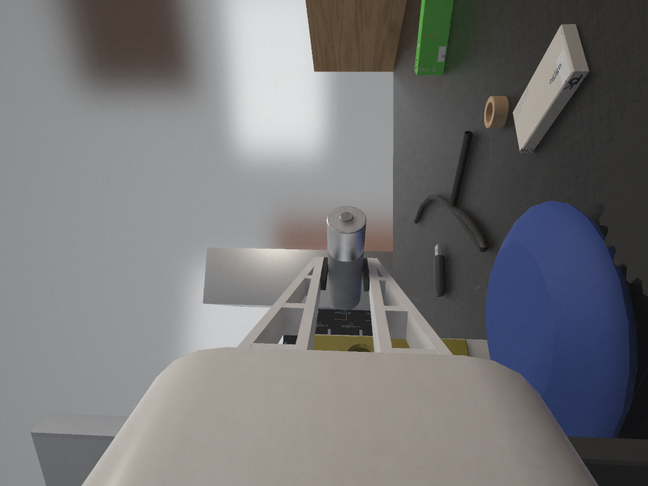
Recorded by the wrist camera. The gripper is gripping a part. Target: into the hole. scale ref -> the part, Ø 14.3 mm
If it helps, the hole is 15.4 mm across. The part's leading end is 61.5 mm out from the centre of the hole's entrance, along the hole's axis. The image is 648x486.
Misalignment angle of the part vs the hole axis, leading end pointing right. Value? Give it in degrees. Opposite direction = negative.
0
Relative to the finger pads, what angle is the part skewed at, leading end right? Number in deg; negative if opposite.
0
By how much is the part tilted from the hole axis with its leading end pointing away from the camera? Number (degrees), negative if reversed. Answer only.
-1
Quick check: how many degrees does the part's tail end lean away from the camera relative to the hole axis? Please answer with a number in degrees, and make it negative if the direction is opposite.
1
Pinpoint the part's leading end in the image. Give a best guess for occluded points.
[344, 297]
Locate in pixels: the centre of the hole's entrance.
[361, 358]
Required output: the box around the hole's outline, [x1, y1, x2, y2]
[348, 346, 375, 371]
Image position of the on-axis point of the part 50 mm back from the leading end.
[346, 218]
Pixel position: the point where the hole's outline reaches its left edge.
[348, 357]
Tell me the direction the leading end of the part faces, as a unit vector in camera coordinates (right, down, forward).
[0.02, 0.67, 0.75]
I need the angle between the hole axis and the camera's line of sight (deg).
26 deg
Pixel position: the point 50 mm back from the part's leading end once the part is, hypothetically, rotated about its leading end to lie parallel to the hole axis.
[346, 219]
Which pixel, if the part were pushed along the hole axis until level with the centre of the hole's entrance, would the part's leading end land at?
[343, 358]
